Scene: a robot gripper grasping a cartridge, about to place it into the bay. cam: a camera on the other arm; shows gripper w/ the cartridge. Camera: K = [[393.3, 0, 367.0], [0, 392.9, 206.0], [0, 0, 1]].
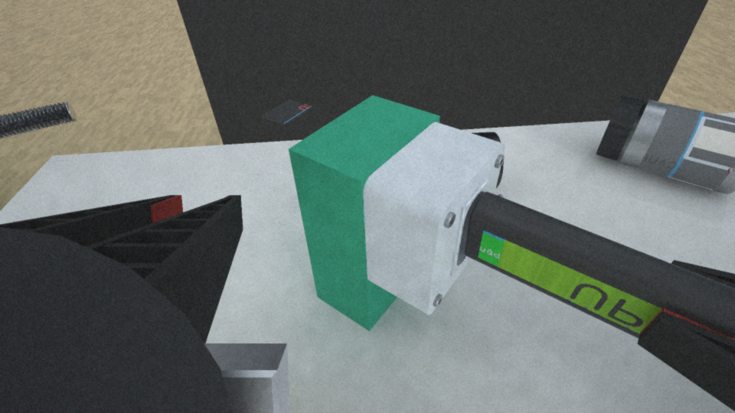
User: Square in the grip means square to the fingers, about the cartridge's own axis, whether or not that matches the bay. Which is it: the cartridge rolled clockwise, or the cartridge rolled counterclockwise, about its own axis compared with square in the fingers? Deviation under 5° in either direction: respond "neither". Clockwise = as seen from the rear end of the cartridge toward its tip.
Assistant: Counterclockwise

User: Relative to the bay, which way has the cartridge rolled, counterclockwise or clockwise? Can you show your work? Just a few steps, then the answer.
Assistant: Across its tip, its midline runs from x=466, y=236 to x=481, y=213
Matched to the bay, that would run from x=467, y=234 to x=481, y=215
So it's rolled about 10° counterclockwise
Answer: Counterclockwise

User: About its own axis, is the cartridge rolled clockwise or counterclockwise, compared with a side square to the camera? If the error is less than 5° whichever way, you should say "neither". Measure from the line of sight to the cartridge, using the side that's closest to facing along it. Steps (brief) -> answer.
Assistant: Across its tip, its midline runs from x=466, y=236 to x=481, y=213
Square to the camera, that would run from x=467, y=239 to x=481, y=209
So it's rolled about 36° clockwise
Answer: Clockwise

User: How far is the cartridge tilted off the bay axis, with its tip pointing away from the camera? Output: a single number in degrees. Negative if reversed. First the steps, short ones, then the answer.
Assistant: Tip at x=474, y=224
50 mm back along its center line: x=644, y=298
If it were straight, that would be at x=646, y=298
The difference has a component of 1.2 px away from the camera
At about 0.69 px/mm, that's 1.2 / 0.69 = 1.7 mm
Its rear end leans asin(1.7 / 50) = 2° that way, so its tip points towards the camera
Answer: -2
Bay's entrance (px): x=470, y=230
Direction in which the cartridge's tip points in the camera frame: [-0.81, -0.39, 0.43]
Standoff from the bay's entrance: 0.6 mm
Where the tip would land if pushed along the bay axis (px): x=472, y=223
